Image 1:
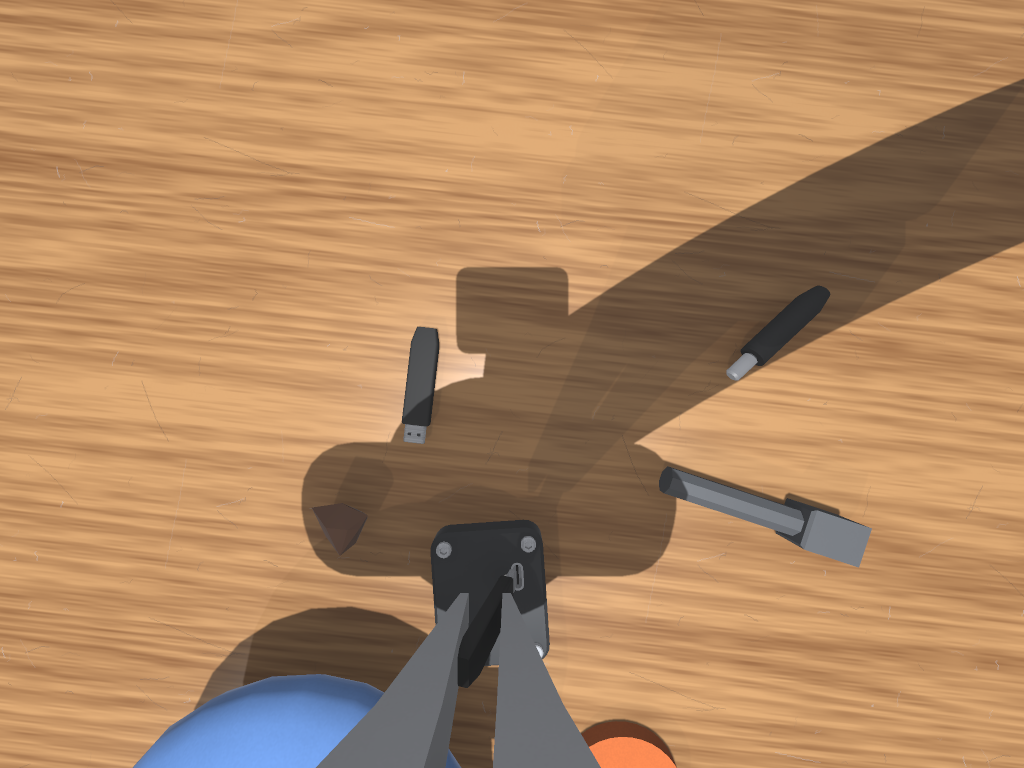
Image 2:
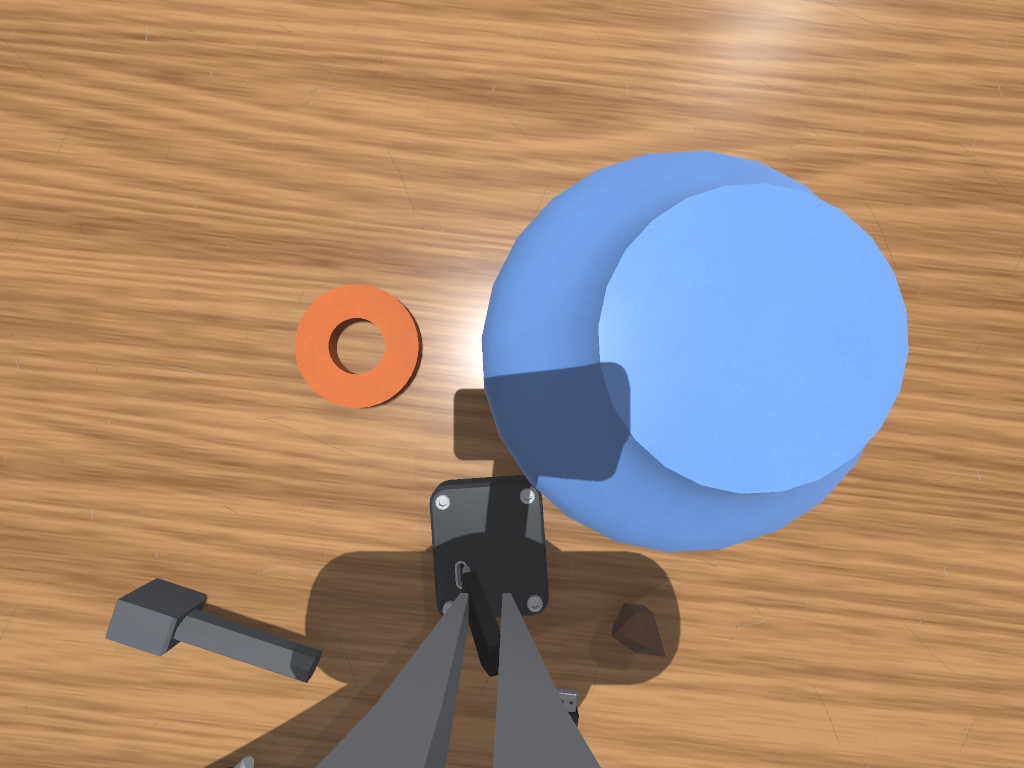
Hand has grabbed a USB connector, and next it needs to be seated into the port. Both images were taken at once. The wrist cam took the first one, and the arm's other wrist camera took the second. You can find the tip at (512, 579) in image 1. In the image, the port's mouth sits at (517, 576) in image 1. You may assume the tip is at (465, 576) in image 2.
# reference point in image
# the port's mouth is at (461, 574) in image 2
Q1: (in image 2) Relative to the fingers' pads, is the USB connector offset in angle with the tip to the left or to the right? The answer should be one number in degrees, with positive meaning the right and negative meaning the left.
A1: -16
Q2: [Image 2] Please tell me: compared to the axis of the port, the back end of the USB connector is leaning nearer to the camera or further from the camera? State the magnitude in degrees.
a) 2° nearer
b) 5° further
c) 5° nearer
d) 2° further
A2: c
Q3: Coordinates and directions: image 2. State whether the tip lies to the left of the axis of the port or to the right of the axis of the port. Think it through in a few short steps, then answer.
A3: Tip at (465, 576), port at (461, 574)
Gap along the axis ≈ 1.8 mm
Pushed straight in, it lands at (466, 574)
Its miss has a component of 4.8 px to the right
Scale that way ≈ 2.7 px/mm
Offset = 4.8 / 2.7 = 1.8 mm
So: Right
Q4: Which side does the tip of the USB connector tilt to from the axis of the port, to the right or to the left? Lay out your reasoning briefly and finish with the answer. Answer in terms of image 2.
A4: Tip at (465, 576)
30 mm back along its center line: (483, 625)
If it were straight, that would be at (453, 630)
The difference has a component of 28.2 px to the right
At about 3.49 px/mm, that's 28.2 / 3.49 = 8.1 mm
Its back end leans asin(8.1 / 30) = 16° that way, so its tip points to the left
So: Left
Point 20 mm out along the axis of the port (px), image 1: (518, 608)
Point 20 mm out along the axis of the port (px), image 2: (452, 607)
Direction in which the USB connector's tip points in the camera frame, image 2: [-0.28, 0.02, 0.96]
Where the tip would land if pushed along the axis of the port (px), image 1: (512, 577)
